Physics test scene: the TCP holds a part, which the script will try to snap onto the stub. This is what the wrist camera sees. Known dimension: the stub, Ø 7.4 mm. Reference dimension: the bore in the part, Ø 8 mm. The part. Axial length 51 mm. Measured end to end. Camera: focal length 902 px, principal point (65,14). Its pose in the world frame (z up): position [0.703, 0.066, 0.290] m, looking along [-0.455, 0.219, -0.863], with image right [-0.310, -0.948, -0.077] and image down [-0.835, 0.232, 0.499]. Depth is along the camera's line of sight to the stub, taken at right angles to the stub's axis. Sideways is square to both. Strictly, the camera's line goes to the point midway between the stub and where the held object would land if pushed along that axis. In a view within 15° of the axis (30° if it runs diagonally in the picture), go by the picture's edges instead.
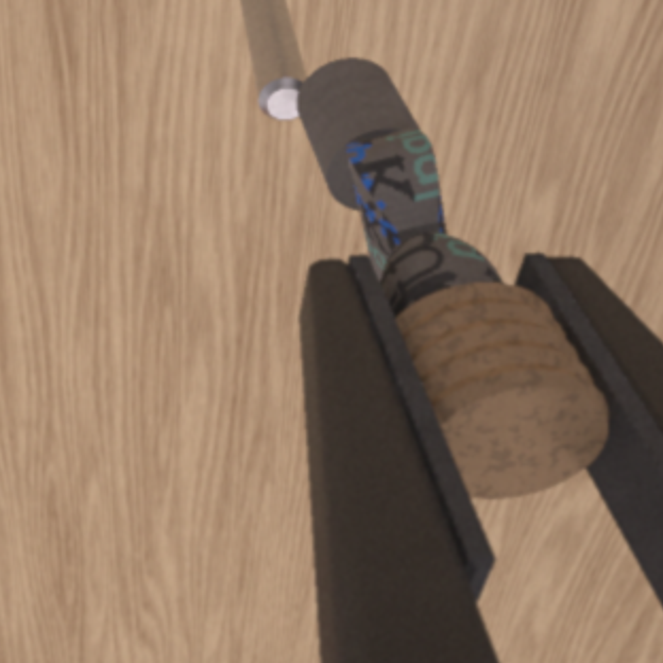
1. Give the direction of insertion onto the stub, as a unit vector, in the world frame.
[0.00, 0.00, -1.00]

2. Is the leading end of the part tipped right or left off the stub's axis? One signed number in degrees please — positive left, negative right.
5.1

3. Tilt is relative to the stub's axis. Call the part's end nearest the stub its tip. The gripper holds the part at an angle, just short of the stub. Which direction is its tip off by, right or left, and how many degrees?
Left, 5.1 degrees

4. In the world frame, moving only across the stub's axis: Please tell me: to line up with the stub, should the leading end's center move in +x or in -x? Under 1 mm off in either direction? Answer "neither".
neither

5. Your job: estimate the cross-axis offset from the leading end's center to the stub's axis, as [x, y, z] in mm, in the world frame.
[-0.6, 7.6, 0.0]
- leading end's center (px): (343,96)
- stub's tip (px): (286,104)
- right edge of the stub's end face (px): (305,99)
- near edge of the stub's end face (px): (282,89)
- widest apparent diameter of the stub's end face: 38 px
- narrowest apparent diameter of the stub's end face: 30 px
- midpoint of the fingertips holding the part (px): (435,284)
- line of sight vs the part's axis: 39.0 degrees
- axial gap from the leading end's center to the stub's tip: 1.9 mm
